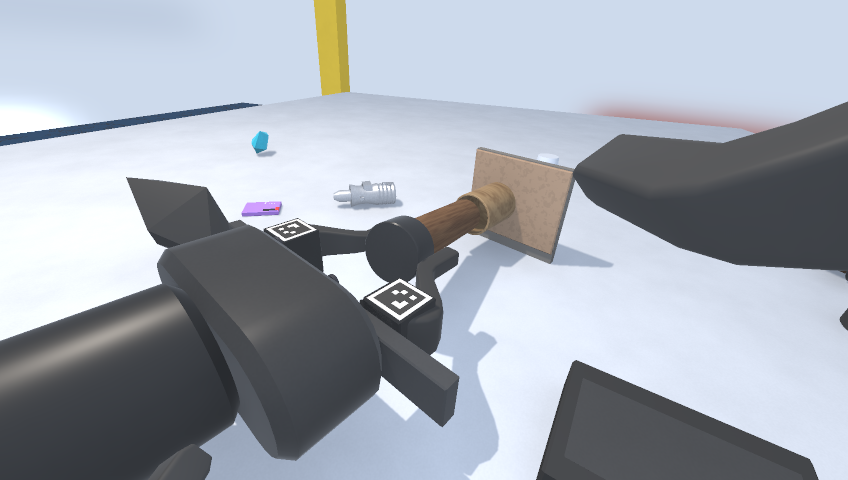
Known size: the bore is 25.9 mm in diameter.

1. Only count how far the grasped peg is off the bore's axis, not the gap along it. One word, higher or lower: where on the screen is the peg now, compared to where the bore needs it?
higher

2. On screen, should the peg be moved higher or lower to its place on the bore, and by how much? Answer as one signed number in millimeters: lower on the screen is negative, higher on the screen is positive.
-1.5 mm

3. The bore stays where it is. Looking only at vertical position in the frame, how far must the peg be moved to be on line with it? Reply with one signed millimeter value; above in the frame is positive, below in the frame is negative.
-1.5 mm

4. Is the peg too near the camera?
No

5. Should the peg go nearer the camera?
Yes

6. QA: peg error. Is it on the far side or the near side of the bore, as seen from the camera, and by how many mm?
Far side, 1.8 mm

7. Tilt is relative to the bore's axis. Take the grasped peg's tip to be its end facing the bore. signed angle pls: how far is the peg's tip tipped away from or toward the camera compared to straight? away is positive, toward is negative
+15.1°

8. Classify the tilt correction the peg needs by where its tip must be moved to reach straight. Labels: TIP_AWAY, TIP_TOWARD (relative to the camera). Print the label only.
TIP_TOWARD
